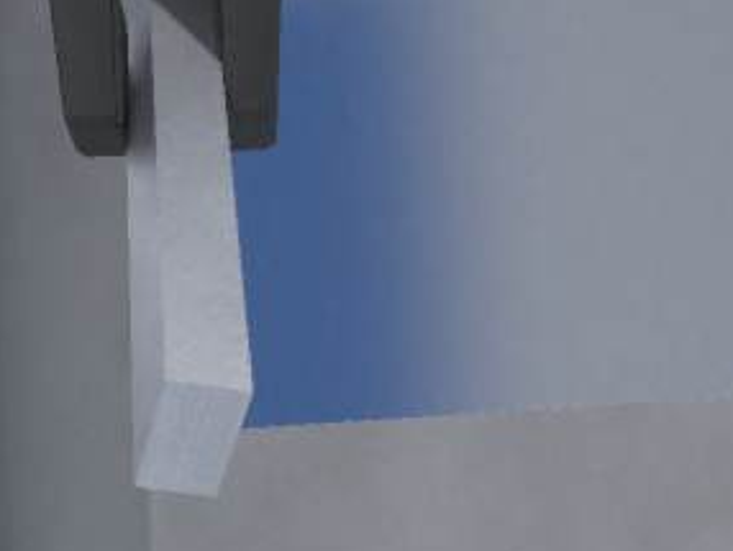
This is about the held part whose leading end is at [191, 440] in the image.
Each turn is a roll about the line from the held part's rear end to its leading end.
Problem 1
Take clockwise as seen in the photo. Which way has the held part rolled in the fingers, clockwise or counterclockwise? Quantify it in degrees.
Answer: clockwise, 17°
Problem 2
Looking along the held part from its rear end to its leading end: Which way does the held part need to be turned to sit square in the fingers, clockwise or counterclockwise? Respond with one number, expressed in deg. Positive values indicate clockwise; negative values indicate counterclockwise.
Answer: 17
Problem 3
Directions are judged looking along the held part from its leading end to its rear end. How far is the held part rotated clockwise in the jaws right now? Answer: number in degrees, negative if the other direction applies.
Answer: 17
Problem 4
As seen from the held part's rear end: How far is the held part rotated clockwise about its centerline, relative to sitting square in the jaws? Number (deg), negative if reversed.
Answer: -17
